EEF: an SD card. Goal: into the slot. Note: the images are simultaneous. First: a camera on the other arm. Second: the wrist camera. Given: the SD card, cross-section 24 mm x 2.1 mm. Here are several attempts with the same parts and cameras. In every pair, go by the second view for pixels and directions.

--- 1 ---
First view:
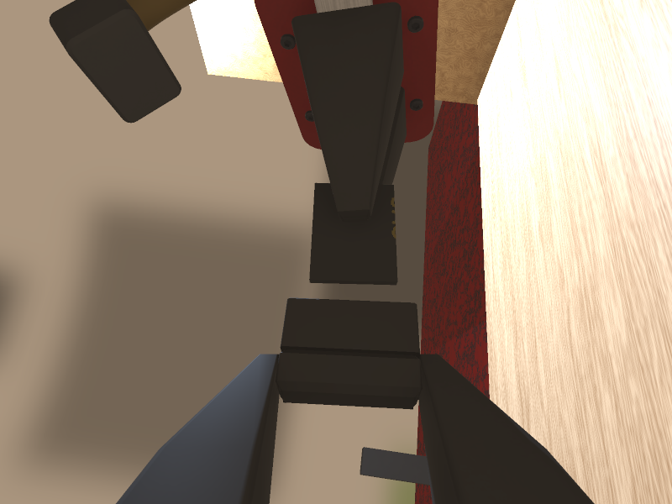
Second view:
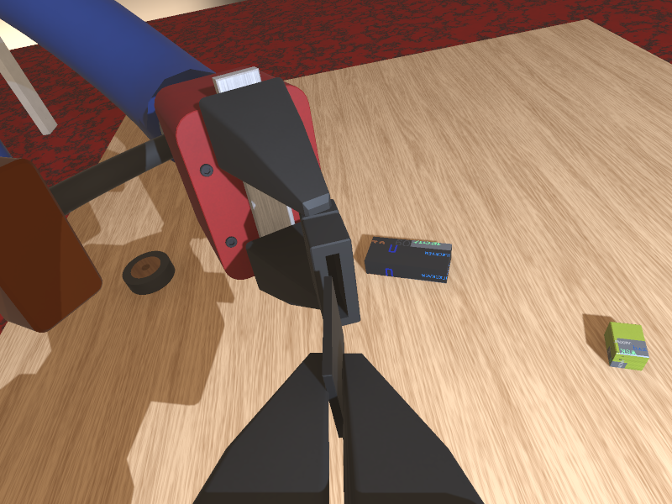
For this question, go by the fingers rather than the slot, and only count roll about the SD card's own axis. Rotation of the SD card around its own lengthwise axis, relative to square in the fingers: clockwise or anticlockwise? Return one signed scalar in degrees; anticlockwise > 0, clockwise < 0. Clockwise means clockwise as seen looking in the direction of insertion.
10

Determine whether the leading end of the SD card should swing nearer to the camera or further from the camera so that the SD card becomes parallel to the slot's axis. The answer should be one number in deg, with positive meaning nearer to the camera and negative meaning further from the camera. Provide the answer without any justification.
3

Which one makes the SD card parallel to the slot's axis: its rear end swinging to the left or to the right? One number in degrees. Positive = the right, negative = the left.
11

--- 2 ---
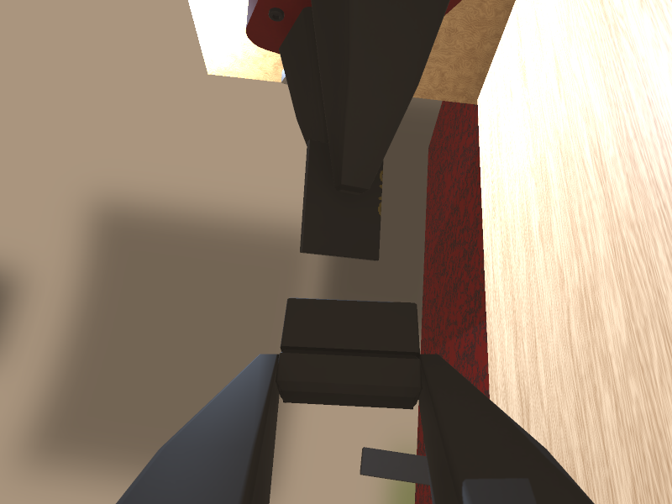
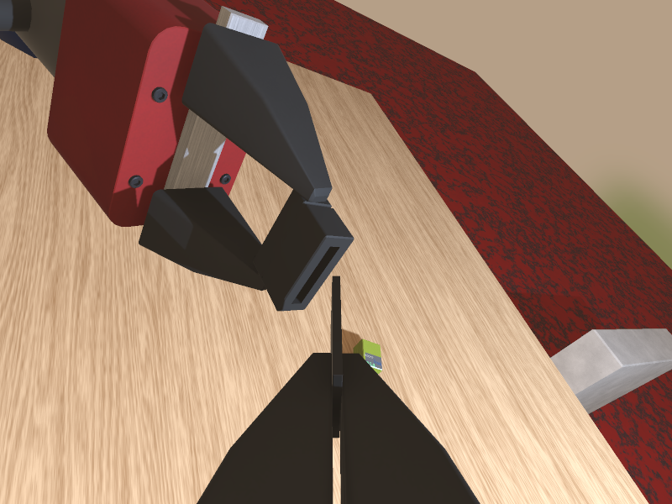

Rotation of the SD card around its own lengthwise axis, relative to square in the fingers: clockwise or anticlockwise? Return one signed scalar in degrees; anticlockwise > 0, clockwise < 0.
0

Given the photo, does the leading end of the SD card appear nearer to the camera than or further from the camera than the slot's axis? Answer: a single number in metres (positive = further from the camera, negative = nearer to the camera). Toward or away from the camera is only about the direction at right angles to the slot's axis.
-0.0049

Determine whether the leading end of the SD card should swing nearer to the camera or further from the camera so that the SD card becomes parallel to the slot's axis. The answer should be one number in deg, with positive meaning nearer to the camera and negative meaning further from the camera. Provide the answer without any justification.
23

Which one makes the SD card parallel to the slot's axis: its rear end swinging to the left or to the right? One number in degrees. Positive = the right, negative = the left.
20

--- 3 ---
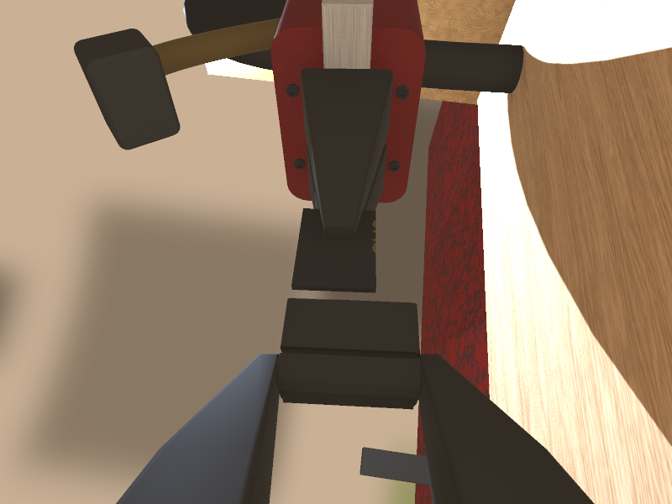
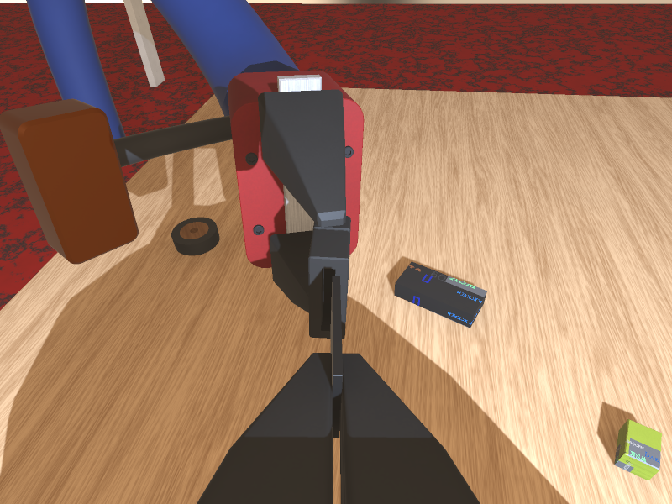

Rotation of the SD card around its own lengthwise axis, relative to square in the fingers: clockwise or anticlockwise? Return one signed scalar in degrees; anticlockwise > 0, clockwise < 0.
0

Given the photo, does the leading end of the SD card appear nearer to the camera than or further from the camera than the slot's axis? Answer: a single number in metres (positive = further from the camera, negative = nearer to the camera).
-0.0054

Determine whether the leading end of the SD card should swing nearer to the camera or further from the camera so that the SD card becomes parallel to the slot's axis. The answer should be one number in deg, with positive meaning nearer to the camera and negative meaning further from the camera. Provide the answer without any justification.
0

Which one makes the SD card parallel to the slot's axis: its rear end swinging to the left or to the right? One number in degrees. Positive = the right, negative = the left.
-3

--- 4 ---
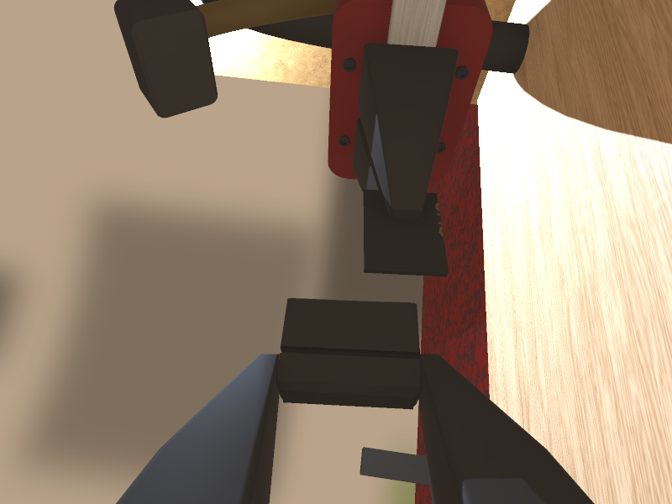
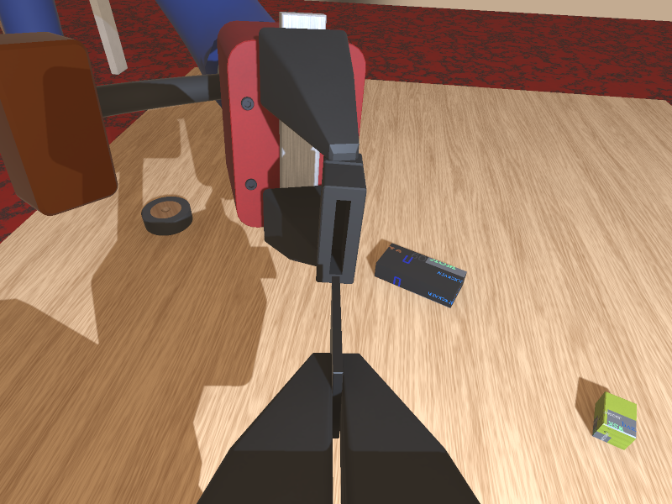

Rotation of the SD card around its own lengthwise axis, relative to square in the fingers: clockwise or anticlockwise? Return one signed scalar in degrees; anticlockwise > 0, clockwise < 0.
0

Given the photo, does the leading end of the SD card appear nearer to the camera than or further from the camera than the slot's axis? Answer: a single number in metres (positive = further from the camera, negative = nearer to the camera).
0.0149

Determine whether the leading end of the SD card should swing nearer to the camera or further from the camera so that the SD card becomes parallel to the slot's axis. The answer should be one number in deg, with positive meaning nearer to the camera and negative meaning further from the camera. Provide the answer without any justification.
1

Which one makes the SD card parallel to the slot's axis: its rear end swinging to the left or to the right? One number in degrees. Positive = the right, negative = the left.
0
